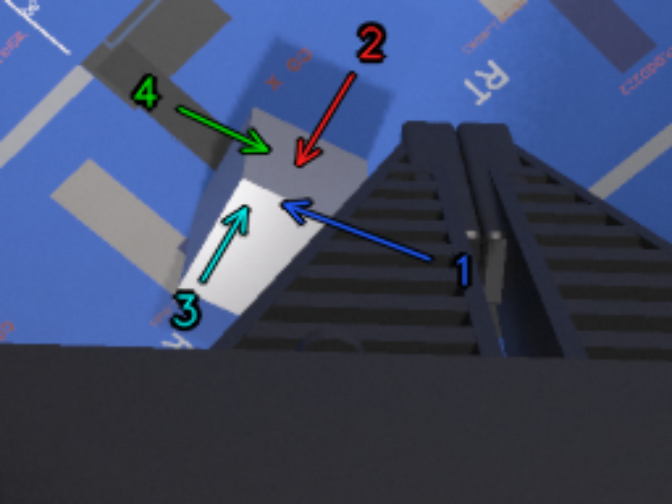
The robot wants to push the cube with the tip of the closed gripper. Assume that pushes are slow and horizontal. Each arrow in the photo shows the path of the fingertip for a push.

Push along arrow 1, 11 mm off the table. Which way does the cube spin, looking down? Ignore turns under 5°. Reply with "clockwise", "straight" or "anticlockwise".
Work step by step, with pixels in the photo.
The push goes from (430, 259) to (285, 204).
In the photo, it goes mostly left.
The center of mass is at (277, 221). Projected to the push's height, it's at (279, 201).
The push's line passes through the center of mass.
Pushing left, through the center of mass, slides it with almost no turn.
Answer: straight
